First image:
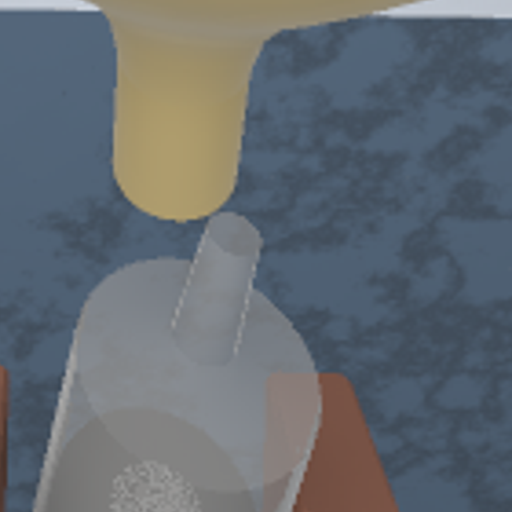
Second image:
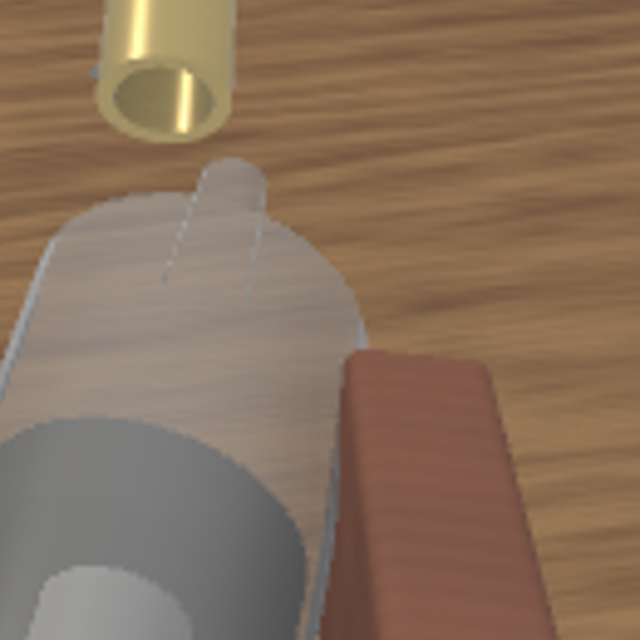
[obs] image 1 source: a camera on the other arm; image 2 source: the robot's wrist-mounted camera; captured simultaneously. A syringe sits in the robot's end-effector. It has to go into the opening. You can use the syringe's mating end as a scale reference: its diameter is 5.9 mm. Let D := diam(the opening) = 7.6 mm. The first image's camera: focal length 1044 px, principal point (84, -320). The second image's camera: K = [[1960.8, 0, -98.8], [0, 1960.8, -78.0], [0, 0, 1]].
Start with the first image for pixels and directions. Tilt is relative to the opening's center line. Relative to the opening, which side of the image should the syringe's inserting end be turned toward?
Left
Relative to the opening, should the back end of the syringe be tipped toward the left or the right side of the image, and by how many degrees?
Toward the right side, 7 degrees
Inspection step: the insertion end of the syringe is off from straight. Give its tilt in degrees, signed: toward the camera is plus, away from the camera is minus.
-12°
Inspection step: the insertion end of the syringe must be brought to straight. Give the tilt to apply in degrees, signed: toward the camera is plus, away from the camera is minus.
12°
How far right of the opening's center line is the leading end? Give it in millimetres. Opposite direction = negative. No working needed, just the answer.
5.6
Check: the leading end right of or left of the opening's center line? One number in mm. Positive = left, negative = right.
-5.6
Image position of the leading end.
(234, 233)
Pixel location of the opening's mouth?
(174, 163)
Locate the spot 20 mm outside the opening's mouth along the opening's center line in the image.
(161, 309)
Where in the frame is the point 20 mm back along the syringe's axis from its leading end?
(185, 405)
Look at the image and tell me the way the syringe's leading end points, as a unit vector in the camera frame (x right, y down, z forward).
[0.18, -0.94, -0.29]
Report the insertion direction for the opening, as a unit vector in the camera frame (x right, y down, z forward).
[0.02, -0.89, -0.46]
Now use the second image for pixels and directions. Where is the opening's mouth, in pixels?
(163, 100)
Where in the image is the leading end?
(234, 182)
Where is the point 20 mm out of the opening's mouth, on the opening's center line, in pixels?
(148, 318)
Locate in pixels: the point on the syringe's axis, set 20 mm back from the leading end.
(181, 378)
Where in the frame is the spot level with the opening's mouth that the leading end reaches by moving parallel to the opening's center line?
(237, 101)
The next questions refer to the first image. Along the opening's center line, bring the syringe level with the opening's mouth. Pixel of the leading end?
(242, 172)
